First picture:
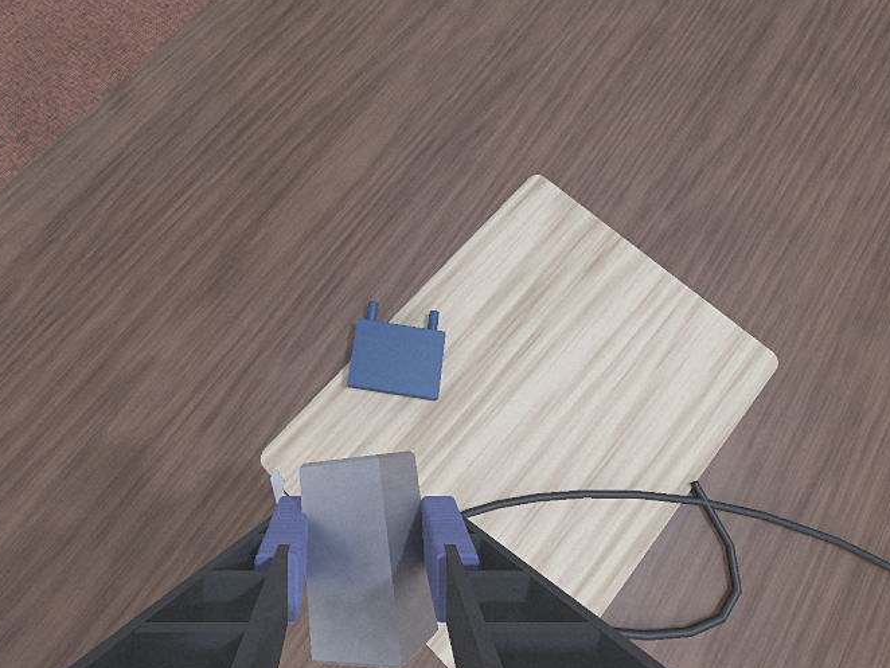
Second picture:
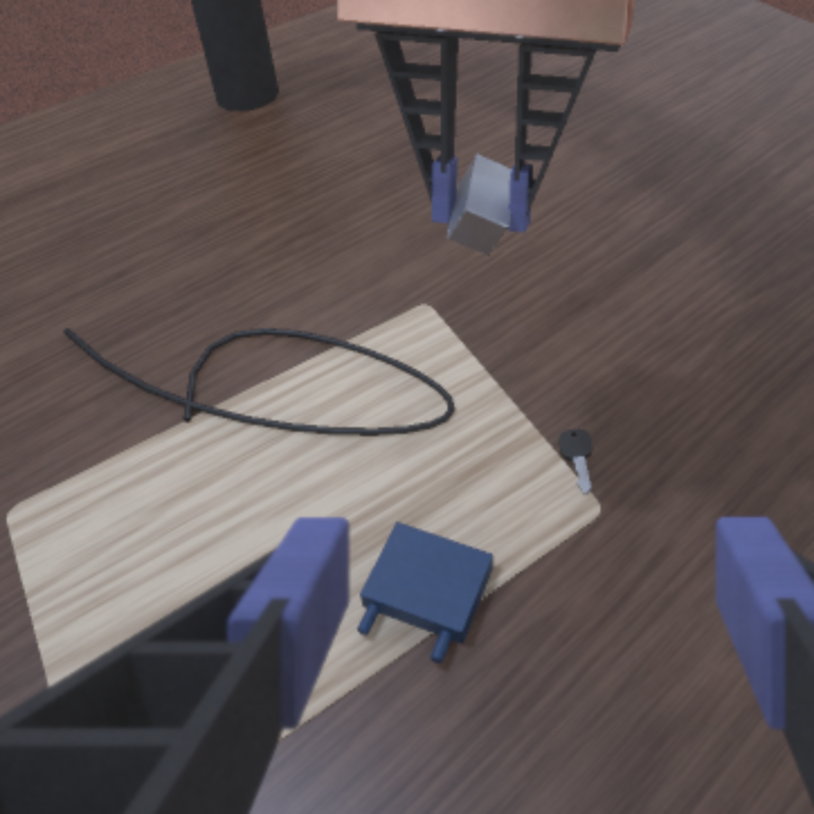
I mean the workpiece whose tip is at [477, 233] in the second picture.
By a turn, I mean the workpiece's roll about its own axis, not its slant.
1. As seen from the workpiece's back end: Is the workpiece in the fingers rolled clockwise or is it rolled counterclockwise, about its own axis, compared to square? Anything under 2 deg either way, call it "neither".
Counterclockwise
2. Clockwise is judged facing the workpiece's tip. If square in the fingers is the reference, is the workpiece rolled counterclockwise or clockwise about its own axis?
Clockwise
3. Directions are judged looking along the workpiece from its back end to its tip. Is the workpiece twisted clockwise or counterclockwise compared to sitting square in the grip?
Counterclockwise
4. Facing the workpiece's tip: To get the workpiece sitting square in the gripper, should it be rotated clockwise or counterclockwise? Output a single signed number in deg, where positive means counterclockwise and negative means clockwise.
27
